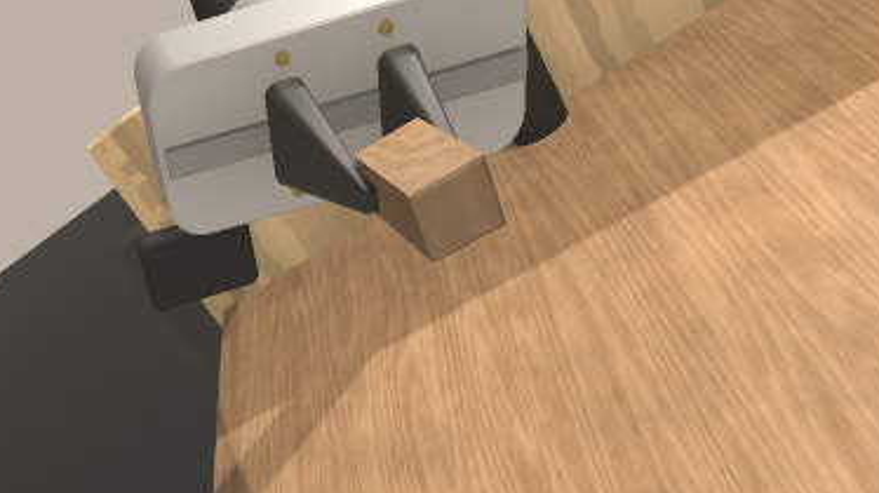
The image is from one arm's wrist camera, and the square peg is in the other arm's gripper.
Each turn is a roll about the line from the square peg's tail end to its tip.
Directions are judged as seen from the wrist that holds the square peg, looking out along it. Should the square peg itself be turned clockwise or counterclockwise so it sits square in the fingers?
counterclockwise
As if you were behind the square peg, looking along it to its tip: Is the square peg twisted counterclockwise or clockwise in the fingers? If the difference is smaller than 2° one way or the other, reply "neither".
clockwise
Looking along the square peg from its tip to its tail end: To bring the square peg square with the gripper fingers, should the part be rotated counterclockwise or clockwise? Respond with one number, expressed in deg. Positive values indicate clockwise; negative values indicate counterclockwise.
15.2
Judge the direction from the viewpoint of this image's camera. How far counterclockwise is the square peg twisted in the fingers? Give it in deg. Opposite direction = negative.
15.2
